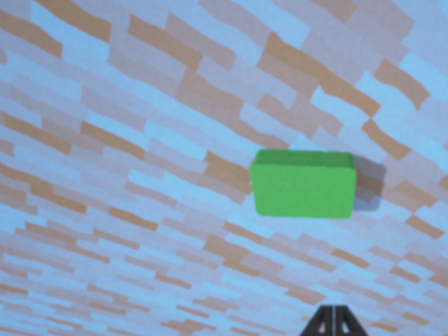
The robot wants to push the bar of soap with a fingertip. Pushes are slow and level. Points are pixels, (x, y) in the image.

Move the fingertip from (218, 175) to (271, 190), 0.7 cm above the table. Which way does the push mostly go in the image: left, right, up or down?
right

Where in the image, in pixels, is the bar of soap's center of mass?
(304, 185)

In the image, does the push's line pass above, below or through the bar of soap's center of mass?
Below it

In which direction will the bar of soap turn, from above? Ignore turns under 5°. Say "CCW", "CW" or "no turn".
CCW
